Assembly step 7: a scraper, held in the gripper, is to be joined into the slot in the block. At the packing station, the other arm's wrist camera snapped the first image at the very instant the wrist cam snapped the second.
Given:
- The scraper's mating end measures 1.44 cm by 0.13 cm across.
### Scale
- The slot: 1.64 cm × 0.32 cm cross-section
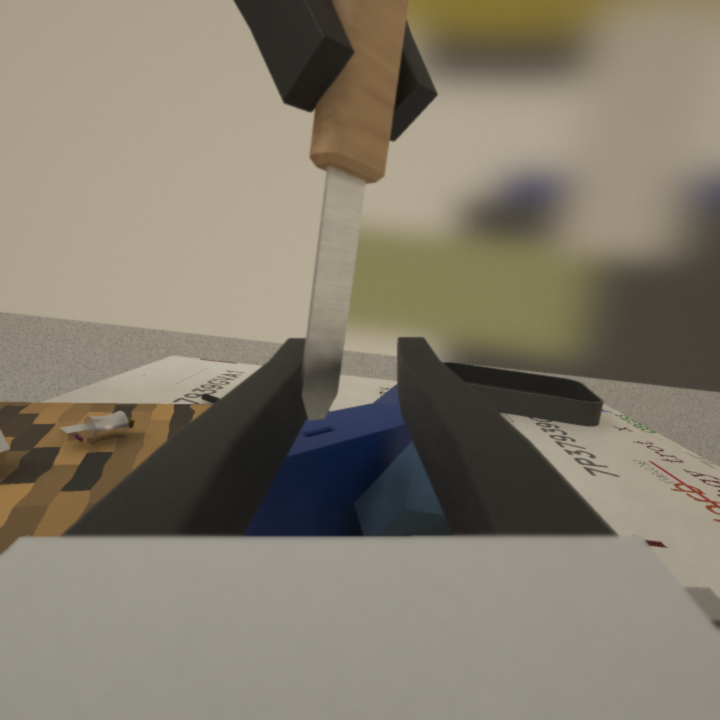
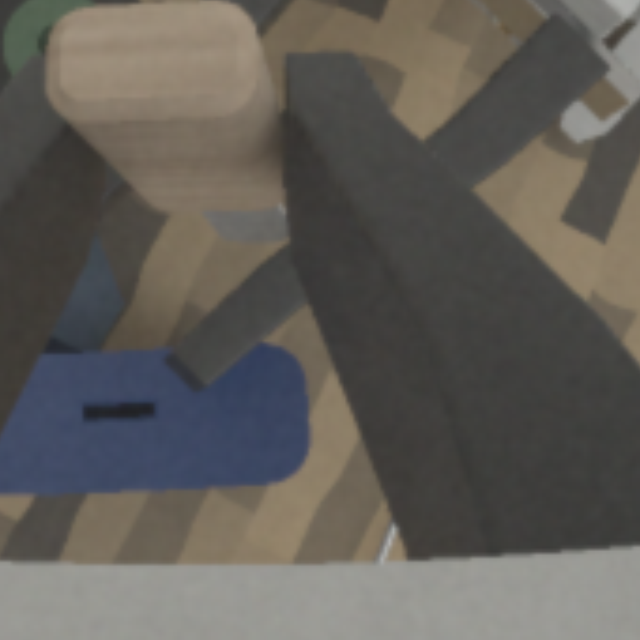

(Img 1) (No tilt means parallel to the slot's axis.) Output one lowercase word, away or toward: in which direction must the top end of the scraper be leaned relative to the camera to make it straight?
toward
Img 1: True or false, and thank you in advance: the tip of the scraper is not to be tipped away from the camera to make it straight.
False
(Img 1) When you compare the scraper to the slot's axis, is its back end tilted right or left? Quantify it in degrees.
right, 2°
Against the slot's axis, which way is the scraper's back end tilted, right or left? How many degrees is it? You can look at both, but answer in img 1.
right, 2°
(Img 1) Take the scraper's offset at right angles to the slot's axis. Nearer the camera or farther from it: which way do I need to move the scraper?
Farther from it.
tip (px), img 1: (315, 419)
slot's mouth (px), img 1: (319, 431)
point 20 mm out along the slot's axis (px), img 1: (324, 385)
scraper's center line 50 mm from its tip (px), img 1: (336, 254)
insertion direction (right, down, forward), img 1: [-0.11, 0.98, 0.17]
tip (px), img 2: (261, 241)
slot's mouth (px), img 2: (118, 410)
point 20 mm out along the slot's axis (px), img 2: (104, 408)
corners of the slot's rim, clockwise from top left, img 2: (82, 405), (153, 401), (154, 416), (82, 419)
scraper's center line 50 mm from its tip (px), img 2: (235, 198)
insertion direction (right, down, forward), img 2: [0.08, 0.27, 0.96]
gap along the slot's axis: 21 mm
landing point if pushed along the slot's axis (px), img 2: (264, 255)
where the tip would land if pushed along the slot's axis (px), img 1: (310, 482)
